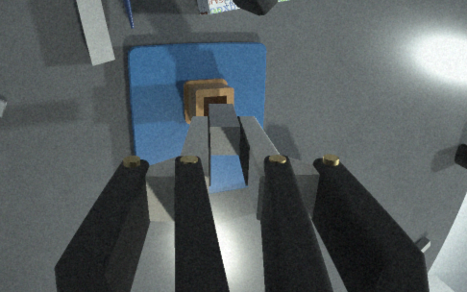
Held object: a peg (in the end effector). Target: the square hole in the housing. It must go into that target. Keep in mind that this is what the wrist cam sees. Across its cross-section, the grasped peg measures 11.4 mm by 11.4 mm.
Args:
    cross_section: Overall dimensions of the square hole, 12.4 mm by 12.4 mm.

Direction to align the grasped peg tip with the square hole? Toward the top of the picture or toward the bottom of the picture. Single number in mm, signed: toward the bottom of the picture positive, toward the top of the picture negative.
-1.4
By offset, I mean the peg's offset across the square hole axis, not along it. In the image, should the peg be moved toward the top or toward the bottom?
Top
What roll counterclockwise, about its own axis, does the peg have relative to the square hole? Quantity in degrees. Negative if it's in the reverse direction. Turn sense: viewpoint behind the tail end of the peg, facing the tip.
0.0
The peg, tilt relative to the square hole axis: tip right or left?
right
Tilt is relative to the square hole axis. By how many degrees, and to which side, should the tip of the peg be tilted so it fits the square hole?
17.8° to the left
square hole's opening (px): (215, 108)
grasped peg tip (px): (220, 115)
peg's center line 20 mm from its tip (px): (222, 128)
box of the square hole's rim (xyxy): [203, 95, 226, 121]
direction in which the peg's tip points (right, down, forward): [0.01, -0.35, 0.94]
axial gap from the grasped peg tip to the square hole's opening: 8.1 mm
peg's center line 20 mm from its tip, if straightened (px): (237, 127)
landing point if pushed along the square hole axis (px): (215, 110)
